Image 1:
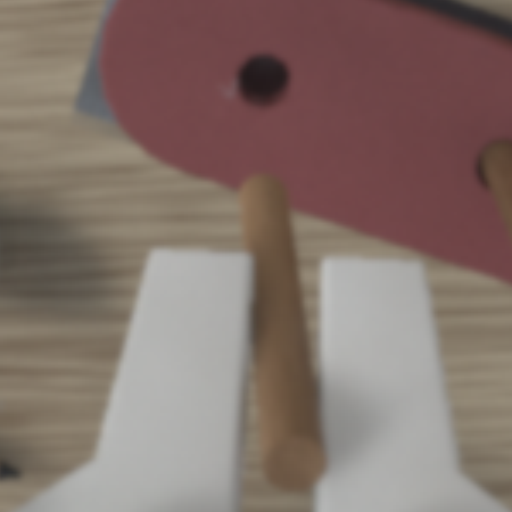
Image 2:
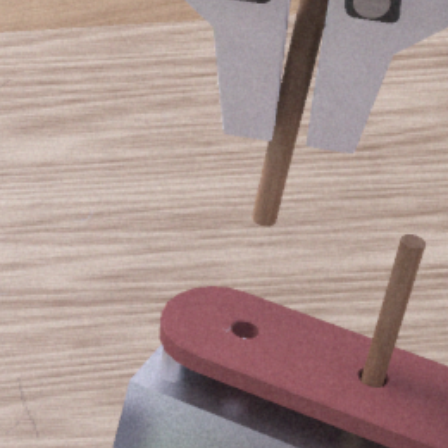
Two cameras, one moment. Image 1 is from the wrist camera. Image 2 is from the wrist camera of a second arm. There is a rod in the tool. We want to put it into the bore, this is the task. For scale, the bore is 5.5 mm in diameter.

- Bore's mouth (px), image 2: (245, 329)
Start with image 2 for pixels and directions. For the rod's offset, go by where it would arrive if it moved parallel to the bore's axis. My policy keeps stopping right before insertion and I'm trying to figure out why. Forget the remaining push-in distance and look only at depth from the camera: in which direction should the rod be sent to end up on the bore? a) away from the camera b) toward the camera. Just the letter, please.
a
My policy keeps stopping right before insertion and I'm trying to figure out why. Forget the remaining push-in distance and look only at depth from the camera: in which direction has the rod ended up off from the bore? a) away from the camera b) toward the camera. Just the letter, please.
b
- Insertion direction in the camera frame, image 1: [-0.03, -0.41, 0.91]
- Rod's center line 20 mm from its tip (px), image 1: (276, 304)
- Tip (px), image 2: (264, 218)
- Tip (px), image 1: (263, 196)
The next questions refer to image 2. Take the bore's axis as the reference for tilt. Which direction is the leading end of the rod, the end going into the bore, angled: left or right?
left
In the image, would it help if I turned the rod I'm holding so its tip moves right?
Yes
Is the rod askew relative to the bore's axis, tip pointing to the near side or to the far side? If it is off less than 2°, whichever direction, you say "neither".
Far side
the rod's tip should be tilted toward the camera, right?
yes
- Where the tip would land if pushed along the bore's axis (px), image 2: (244, 340)
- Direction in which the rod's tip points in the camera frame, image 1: [-0.08, -0.51, 0.85]
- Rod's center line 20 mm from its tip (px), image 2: (287, 117)
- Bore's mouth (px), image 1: (264, 81)
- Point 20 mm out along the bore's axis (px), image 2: (259, 242)
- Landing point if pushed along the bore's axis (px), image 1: (264, 116)
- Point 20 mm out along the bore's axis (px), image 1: (264, 134)
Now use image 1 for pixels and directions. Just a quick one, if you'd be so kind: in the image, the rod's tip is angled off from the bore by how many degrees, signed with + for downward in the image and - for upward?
-7°
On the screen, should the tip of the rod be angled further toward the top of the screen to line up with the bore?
No
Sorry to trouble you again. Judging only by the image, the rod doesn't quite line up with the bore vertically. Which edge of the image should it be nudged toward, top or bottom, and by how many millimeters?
Top, 3.6 mm
